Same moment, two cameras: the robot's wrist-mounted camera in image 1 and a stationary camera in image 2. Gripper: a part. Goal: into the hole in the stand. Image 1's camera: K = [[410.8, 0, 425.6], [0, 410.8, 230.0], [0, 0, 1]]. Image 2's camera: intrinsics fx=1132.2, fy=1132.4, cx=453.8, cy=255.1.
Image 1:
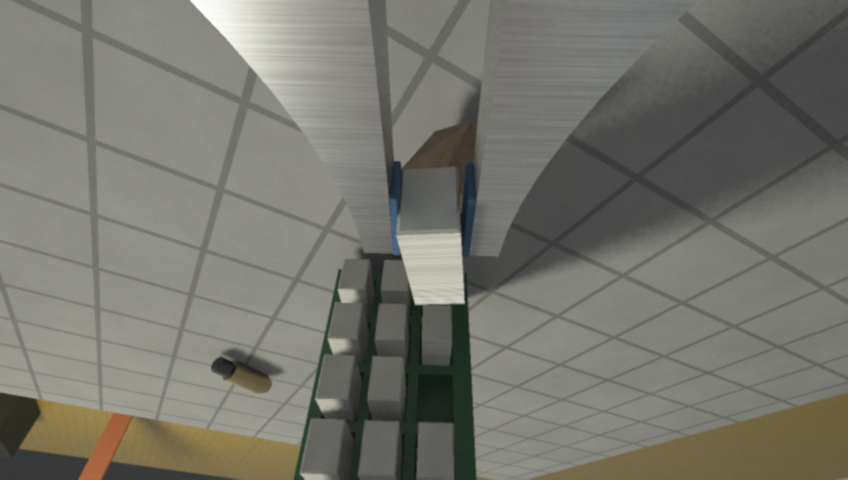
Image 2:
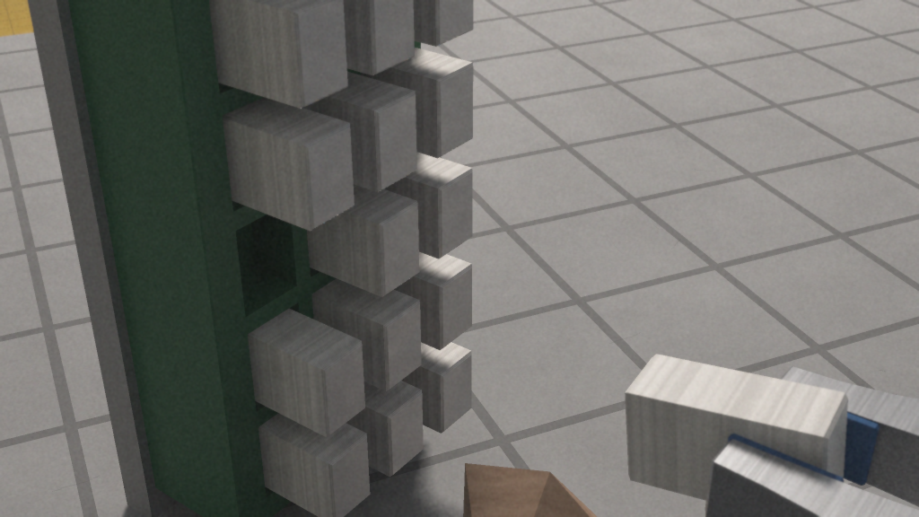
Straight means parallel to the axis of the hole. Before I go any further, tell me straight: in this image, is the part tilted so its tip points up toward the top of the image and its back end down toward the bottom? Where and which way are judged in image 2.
No

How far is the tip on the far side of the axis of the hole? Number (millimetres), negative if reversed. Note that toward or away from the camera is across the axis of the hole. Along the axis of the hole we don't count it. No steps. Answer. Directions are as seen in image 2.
1.1

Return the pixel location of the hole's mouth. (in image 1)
[435, 397]

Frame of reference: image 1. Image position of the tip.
[440, 274]

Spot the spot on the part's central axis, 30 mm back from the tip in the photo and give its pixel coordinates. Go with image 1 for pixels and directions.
[430, 207]

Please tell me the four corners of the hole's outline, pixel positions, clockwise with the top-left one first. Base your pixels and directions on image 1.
[418, 373], [453, 374], [453, 423], [416, 422]

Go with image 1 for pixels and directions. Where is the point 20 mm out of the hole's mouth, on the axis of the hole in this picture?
[436, 379]

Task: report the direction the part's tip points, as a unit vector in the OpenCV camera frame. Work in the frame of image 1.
[0.10, 0.58, 0.81]

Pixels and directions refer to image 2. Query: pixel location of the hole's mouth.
[267, 259]

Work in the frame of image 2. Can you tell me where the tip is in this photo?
[640, 416]

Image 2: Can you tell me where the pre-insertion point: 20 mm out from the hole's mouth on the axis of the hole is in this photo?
[337, 289]

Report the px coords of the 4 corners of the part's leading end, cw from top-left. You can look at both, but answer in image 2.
[651, 357], [654, 437], [628, 474], [624, 392]

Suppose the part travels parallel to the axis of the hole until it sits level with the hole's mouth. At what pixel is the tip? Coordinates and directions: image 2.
[270, 261]

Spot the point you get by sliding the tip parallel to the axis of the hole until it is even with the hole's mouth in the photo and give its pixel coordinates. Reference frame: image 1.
[433, 396]
